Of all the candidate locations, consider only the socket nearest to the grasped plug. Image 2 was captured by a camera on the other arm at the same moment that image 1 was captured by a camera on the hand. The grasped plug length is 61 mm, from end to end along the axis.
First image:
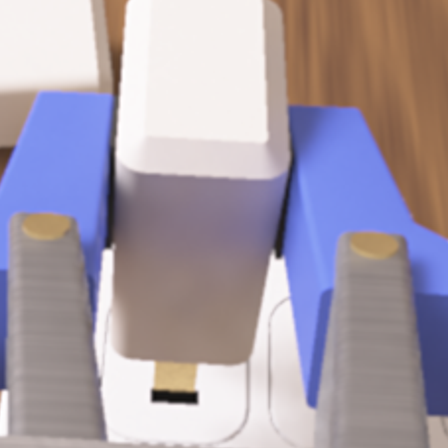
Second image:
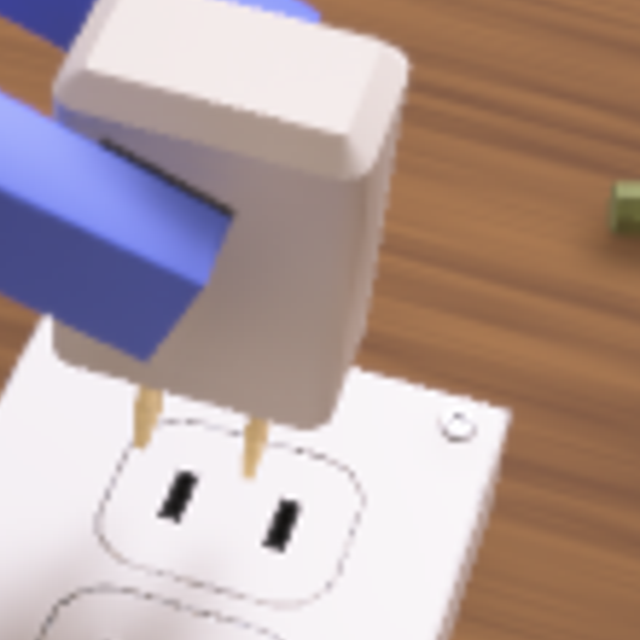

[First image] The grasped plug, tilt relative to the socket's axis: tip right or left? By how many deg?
2° left
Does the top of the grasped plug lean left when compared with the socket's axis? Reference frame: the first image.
No
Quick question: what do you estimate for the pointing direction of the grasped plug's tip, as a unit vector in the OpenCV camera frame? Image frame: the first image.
[-0.03, 0.68, 0.73]
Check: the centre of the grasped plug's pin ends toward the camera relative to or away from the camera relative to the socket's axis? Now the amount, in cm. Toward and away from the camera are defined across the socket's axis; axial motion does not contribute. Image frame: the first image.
0.41 cm toward
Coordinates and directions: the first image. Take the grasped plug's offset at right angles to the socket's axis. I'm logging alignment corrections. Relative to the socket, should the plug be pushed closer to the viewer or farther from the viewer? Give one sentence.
It should be pushed farther from the viewer.
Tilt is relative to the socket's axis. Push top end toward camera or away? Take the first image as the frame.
toward
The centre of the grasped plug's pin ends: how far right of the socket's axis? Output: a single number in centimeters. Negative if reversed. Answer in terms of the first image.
-0.03
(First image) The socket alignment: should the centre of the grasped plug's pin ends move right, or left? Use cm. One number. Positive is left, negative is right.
-0.03
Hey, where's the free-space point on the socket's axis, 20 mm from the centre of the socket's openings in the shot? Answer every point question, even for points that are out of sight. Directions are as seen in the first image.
(179, 290)
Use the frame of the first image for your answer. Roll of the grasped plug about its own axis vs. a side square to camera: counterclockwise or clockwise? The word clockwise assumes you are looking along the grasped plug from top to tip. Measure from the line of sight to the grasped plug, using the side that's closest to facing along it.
Counterclockwise
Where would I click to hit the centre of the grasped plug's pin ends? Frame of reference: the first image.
(174, 350)
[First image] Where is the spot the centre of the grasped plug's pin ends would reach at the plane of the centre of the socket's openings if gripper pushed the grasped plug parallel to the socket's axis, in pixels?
(173, 383)
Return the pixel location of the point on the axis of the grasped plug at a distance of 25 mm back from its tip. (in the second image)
(213, 302)
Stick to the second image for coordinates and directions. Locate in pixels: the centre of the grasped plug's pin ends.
(200, 445)
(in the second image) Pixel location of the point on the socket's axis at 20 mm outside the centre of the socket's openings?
(237, 398)
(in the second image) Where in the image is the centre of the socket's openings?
(230, 510)
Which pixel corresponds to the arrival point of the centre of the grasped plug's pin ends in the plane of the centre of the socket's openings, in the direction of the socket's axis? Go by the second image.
(198, 499)
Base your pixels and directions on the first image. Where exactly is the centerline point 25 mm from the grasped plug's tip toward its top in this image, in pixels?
(185, 249)
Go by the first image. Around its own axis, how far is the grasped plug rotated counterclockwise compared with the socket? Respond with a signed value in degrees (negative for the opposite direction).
1
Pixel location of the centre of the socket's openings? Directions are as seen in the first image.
(176, 361)
